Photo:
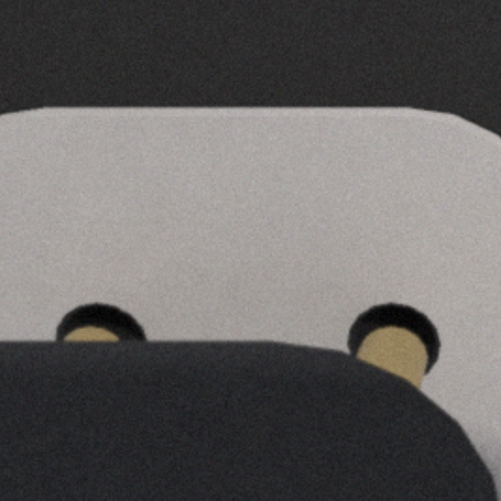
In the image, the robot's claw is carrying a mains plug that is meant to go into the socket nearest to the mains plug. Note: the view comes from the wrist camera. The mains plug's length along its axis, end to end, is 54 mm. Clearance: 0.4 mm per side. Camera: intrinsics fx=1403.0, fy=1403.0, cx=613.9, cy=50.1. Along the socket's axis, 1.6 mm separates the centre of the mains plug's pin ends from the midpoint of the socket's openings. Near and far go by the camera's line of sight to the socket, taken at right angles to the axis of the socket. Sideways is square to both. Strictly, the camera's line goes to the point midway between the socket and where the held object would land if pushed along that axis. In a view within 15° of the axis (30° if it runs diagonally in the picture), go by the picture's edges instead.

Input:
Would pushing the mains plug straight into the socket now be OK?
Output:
Yes. It's lined up and straight, so guide it straight in.
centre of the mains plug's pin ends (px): [245, 353]
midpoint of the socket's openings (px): [248, 344]
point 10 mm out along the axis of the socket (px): [205, 433]
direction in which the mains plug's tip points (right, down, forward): [0.00, -0.32, 0.95]
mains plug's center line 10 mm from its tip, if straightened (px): [201, 445]
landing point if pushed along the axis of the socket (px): [251, 340]
